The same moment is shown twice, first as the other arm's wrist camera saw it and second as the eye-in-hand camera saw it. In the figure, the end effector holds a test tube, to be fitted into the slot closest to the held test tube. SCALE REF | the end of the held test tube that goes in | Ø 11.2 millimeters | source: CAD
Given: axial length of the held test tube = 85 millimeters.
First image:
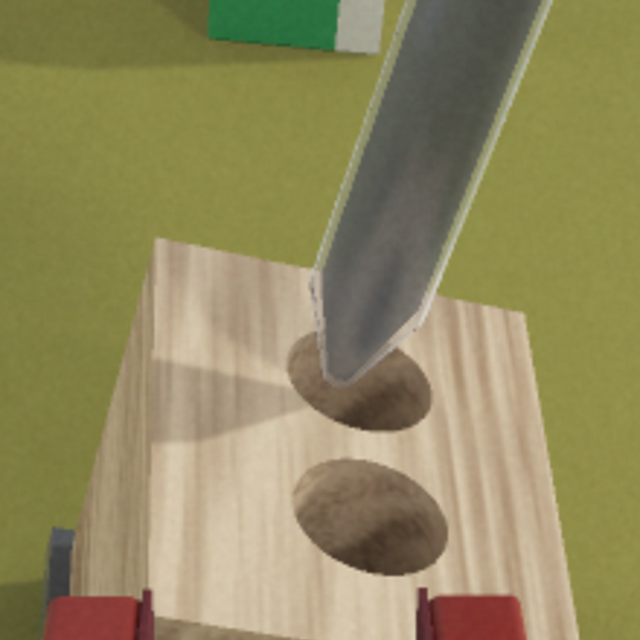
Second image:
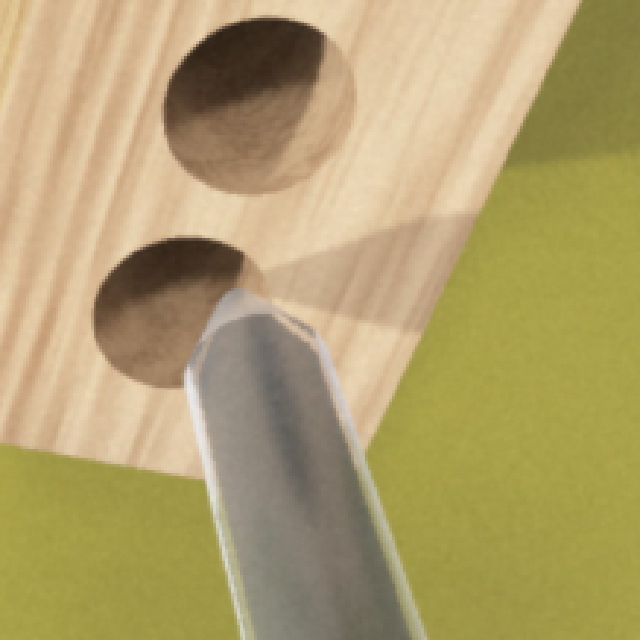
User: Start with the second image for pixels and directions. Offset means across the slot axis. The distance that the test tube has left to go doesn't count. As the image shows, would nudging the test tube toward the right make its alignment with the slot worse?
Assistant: Yes
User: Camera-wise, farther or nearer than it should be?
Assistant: Nearer
